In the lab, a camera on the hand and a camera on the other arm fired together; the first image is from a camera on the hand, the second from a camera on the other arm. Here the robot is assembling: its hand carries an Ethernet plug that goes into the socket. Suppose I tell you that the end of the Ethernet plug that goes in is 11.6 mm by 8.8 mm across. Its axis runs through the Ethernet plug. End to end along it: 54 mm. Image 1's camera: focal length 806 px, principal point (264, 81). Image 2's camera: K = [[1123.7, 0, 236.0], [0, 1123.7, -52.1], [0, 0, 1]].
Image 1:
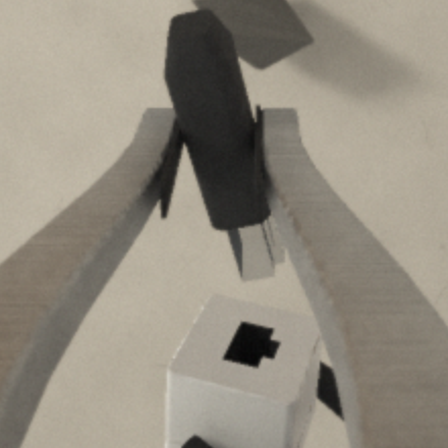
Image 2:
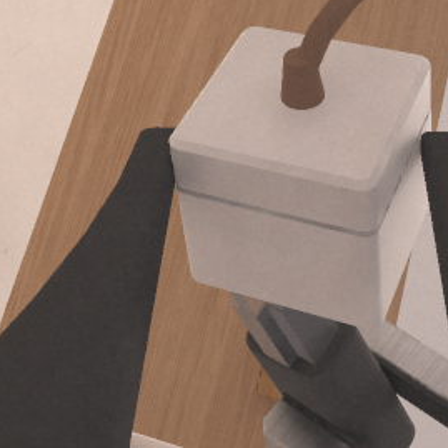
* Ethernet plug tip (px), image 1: (258, 259)
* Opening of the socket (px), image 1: (249, 343)
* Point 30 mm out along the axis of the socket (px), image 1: (258, 211)
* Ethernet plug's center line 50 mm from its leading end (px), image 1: (195, 44)
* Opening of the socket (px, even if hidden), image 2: (314, 235)
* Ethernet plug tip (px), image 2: (263, 277)
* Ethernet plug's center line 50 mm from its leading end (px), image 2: (367, 438)
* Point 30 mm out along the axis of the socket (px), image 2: (326, 380)
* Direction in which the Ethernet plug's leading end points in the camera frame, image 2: [-0.37, -0.72, -0.59]
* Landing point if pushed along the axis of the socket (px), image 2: (255, 210)
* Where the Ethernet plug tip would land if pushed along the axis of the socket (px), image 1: (254, 313)
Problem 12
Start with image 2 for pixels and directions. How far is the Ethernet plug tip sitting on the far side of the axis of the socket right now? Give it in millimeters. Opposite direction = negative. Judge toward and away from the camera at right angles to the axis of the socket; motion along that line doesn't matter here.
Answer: 5.6
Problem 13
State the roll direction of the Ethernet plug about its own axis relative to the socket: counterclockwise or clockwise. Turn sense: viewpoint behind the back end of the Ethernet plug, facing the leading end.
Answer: Counterclockwise
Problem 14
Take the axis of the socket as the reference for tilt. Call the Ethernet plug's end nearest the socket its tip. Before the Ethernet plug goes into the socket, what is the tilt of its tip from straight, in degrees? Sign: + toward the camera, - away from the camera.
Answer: +7°
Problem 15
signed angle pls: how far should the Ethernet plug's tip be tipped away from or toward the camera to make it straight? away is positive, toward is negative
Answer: +7°
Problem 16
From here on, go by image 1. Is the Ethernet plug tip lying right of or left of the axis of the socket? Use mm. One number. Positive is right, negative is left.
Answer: 0.7
